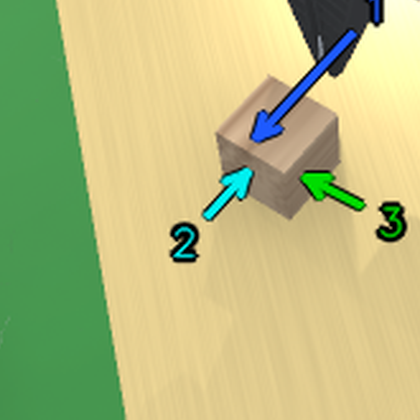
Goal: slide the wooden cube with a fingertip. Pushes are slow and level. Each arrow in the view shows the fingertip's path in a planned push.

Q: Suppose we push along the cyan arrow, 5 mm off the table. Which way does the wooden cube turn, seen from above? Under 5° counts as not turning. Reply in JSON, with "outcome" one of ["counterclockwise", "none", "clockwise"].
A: {"outcome": "clockwise"}
